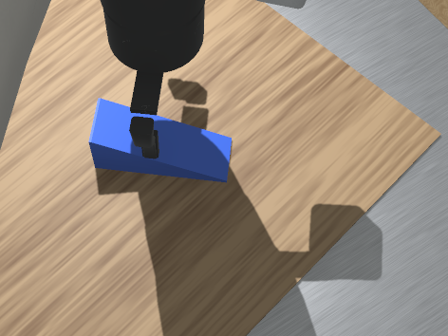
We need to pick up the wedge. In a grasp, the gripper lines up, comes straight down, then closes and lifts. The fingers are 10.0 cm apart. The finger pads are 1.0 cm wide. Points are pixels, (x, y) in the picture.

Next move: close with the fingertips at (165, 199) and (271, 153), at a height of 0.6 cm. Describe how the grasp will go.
It slips out of the fingers as they lift.
